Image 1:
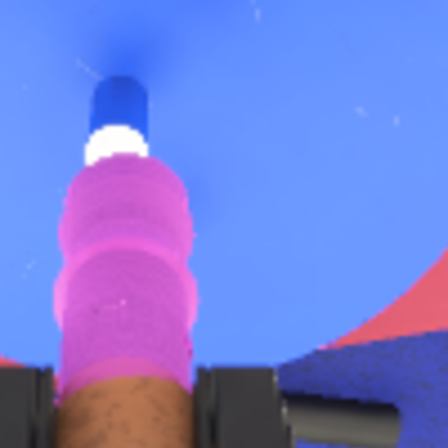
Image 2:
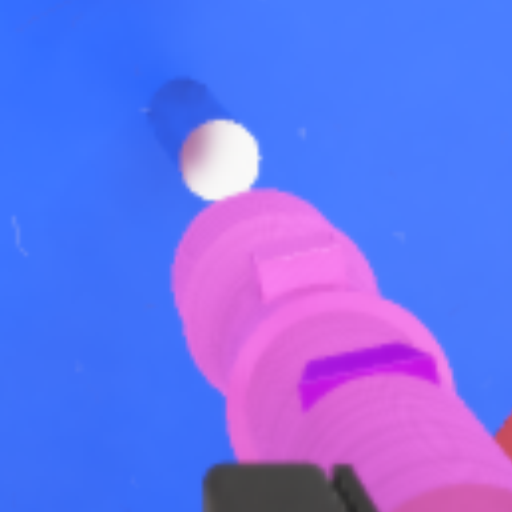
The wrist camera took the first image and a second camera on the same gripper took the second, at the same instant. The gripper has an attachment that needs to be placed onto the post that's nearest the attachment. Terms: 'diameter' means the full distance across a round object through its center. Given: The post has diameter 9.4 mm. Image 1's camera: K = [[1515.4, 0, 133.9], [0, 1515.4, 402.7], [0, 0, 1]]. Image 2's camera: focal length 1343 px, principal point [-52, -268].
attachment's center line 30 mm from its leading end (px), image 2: [357, 433]
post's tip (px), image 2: [219, 160]
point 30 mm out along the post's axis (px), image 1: [110, 247]
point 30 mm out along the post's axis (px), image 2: [295, 256]
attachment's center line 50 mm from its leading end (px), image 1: [124, 409]
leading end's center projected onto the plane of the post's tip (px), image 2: [201, 192]
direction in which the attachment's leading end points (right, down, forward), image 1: [0.00, -0.56, 0.83]
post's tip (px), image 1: [116, 154]
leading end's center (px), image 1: [126, 207]
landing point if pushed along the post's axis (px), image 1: [130, 132]

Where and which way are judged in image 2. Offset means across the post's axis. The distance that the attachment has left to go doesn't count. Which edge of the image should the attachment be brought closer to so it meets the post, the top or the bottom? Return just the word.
top

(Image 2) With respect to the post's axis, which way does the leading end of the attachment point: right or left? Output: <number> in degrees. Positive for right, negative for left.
1
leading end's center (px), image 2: [259, 276]

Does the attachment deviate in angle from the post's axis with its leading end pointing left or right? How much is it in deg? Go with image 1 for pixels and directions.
left, 1°

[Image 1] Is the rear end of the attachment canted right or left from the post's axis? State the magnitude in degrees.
right, 1°

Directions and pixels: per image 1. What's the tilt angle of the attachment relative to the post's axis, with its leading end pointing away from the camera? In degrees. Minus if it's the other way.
0
